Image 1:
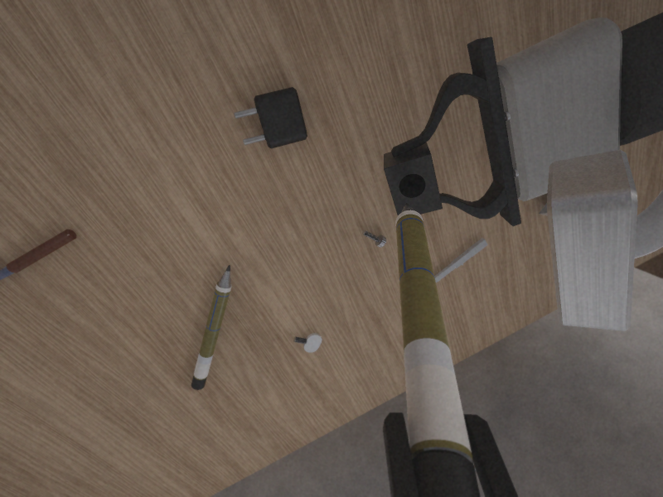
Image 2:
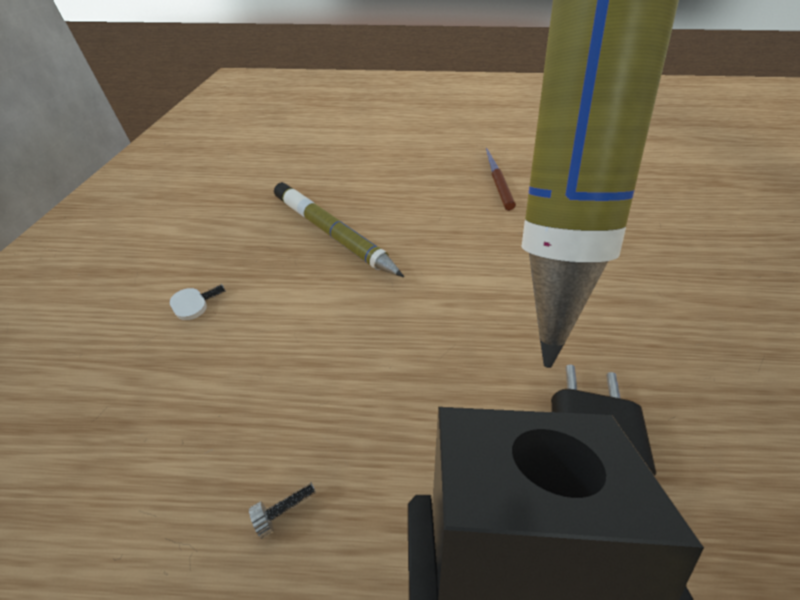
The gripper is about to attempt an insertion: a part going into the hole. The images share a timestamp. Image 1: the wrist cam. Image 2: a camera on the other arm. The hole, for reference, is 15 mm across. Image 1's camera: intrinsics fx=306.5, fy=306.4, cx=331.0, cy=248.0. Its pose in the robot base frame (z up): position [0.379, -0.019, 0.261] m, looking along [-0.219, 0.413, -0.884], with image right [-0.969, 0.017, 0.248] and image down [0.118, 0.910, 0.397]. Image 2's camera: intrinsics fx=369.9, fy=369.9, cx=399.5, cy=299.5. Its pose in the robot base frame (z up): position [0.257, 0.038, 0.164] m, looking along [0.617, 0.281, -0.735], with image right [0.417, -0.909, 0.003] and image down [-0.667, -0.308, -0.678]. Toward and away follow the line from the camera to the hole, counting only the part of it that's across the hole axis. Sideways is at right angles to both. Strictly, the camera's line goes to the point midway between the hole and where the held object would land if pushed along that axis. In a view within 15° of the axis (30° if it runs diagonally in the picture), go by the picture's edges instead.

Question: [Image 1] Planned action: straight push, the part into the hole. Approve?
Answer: No. Move the part 4.4 mm to the right and 3.1 mm nearer to the camera. Then guide it straight in.
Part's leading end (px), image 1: (406, 203)
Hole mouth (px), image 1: (412, 186)
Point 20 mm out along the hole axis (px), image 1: (414, 200)
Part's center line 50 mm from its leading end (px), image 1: (413, 257)
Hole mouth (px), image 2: (557, 459)
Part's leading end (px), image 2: (547, 366)
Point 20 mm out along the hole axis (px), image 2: (580, 358)
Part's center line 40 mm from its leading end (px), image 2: (595, 94)
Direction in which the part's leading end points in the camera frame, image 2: [0.00, 0.92, 0.38]
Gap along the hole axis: 15.6 mm
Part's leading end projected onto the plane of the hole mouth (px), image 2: (533, 438)
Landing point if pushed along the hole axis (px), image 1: (405, 192)
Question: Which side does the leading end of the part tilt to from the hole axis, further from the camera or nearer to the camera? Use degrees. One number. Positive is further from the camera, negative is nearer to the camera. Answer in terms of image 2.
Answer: 0.4
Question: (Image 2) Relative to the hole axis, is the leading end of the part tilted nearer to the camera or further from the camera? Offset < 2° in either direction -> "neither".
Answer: neither
